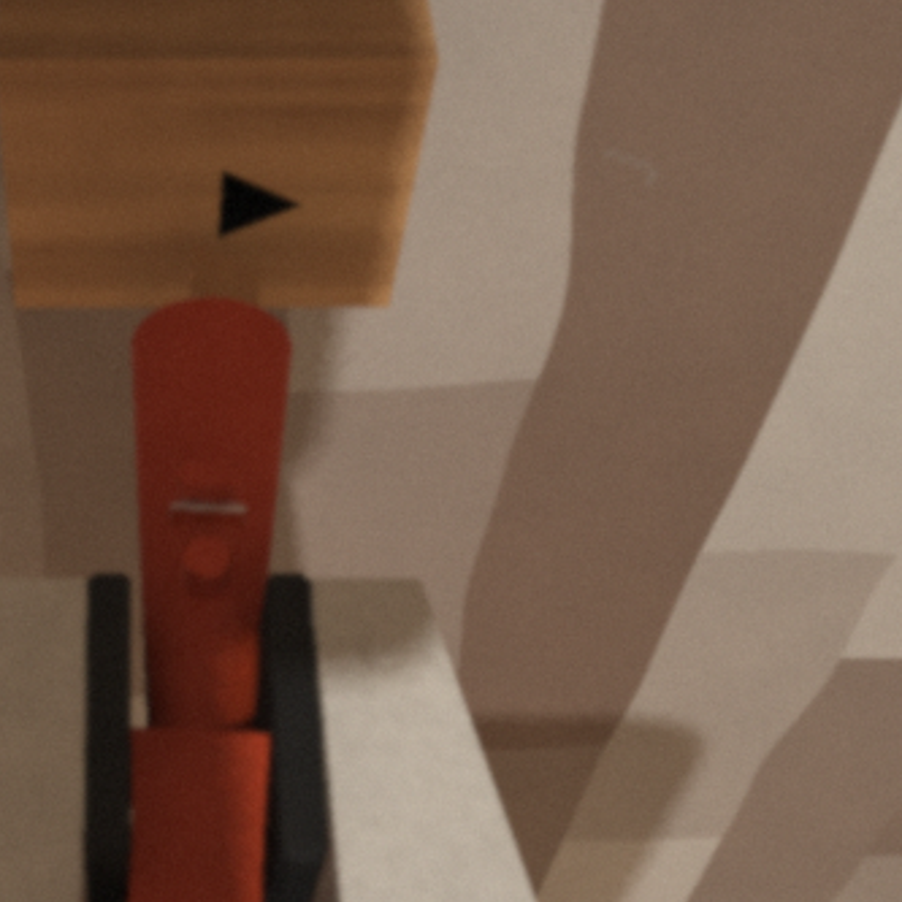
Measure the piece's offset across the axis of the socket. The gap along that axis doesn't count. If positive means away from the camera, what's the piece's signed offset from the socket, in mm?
+3.0 mm
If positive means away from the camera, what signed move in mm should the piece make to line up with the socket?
-3.0 mm
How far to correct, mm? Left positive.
-2.3 mm
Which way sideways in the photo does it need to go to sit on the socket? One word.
right
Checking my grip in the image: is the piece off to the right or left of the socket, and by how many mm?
Left, 2.3 mm
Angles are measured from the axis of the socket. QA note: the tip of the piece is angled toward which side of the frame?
Right
